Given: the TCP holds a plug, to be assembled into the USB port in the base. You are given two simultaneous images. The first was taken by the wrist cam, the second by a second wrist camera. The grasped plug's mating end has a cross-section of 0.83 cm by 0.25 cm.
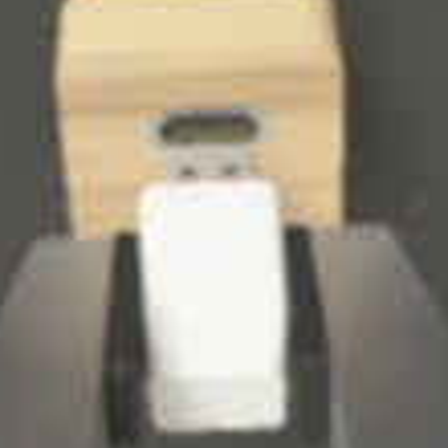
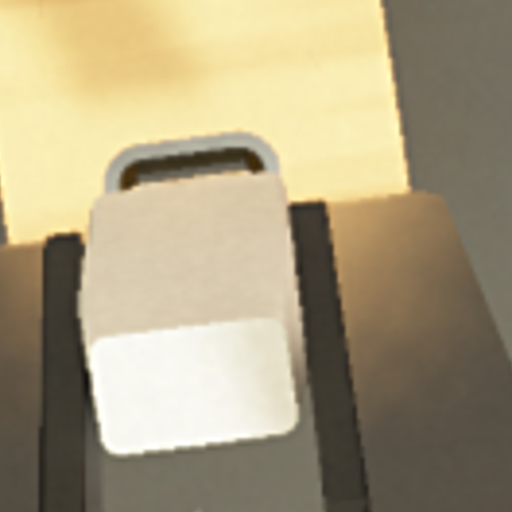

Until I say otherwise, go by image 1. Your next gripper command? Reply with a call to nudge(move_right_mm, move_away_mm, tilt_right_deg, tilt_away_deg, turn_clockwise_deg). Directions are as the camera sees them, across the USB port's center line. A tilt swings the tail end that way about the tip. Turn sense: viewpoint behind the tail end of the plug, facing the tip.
nudge(0.2, 0.0, 0, 0, 0)
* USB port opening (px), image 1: (209, 130)
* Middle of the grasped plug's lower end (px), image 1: (208, 157)
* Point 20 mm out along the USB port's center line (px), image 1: (216, 291)
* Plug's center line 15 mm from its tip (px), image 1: (213, 279)
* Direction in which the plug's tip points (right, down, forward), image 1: [0.00, -0.60, 0.80]
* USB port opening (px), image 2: (192, 178)
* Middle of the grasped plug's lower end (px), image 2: (194, 196)
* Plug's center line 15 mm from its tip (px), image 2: (194, 289)
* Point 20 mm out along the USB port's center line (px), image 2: (190, 300)
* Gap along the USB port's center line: 4 mm
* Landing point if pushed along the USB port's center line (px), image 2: (194, 177)
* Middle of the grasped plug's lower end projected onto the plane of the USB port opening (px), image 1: (207, 130)
